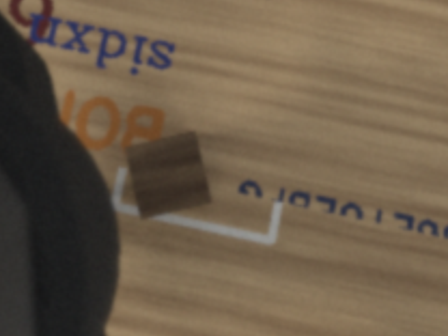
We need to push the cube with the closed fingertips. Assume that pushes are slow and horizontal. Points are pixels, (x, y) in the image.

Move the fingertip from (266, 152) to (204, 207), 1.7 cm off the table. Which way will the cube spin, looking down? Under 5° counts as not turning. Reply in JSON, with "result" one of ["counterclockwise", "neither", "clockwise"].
{"result": "clockwise"}
